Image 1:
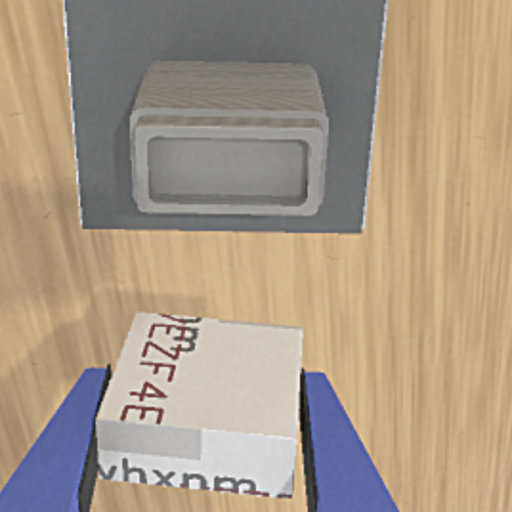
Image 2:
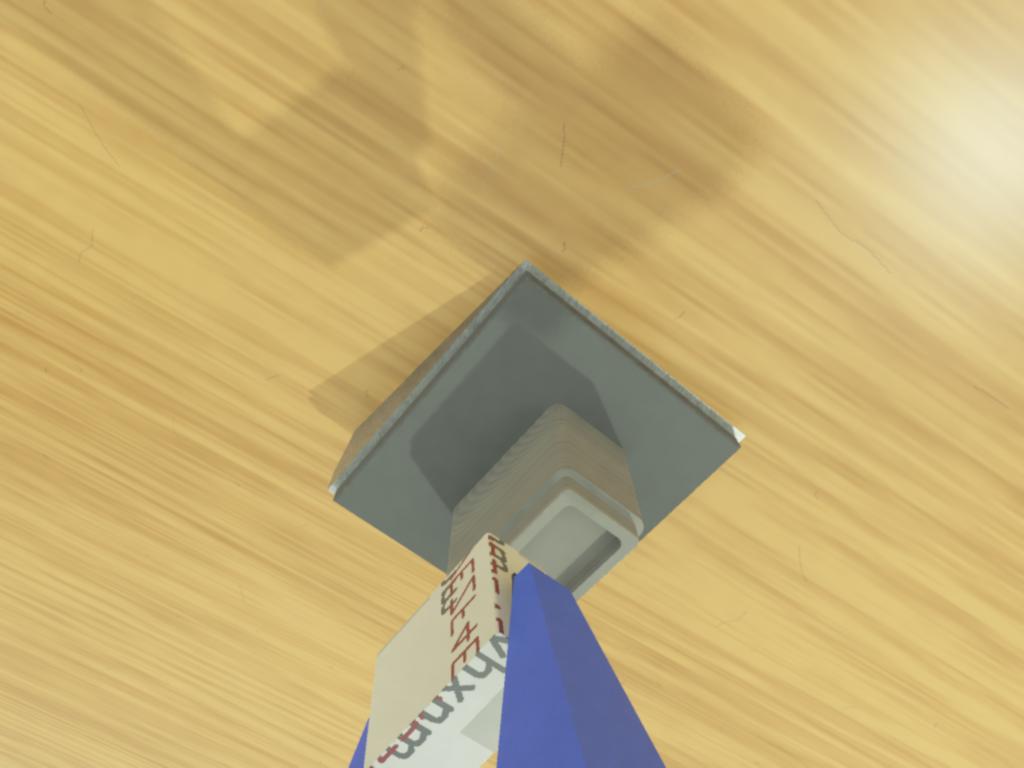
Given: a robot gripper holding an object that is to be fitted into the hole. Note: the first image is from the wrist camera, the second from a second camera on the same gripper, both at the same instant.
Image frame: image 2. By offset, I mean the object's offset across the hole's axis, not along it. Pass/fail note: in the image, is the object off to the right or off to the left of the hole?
Off to the left

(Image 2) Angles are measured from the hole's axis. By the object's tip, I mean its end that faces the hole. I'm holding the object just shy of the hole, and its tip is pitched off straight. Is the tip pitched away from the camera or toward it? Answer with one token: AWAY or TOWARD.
AWAY

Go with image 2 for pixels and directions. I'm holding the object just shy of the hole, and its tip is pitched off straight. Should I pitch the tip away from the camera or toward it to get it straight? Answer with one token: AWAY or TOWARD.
TOWARD

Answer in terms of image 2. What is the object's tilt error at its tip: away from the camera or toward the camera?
The tip is off by 5° away from the camera.

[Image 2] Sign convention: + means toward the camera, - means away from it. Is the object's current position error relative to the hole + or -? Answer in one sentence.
The error is +.

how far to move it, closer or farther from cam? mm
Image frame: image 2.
farther, 17.4 mm

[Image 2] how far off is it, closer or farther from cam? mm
closer, 17.4 mm

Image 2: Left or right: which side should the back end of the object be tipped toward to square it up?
Left

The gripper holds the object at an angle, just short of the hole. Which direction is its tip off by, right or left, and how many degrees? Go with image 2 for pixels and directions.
Left, 4 degrees
